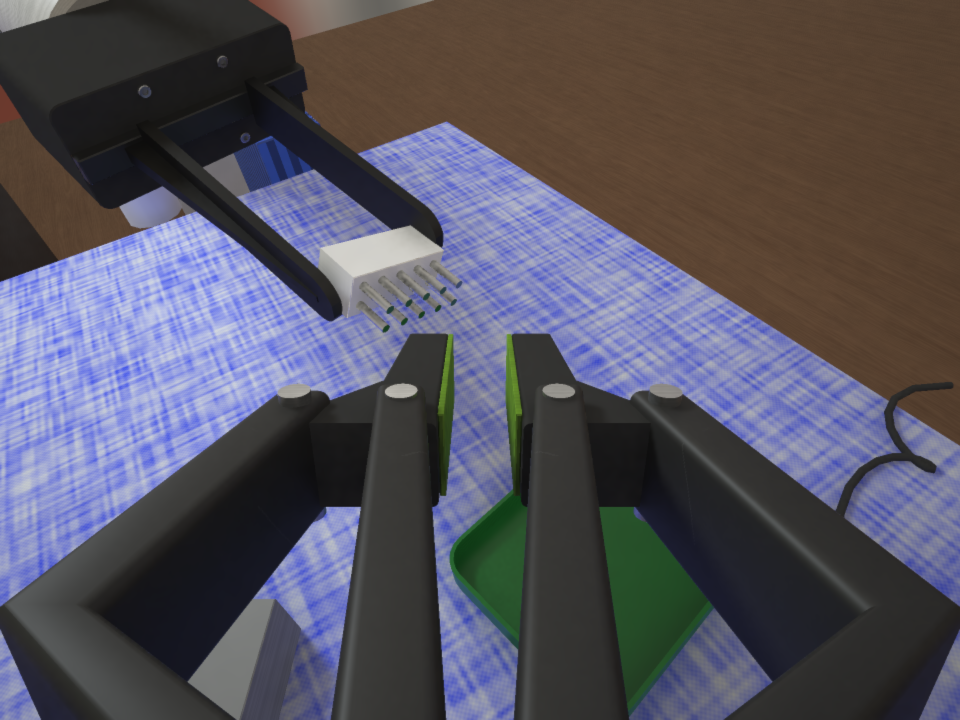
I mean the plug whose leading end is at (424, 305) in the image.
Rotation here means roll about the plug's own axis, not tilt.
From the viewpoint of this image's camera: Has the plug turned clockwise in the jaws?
yes
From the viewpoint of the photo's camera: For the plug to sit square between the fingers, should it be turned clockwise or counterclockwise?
counterclockwise
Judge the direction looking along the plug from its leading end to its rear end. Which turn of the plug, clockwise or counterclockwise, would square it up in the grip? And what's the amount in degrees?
counterclockwise, 18°
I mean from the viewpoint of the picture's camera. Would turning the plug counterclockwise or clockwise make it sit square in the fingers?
counterclockwise
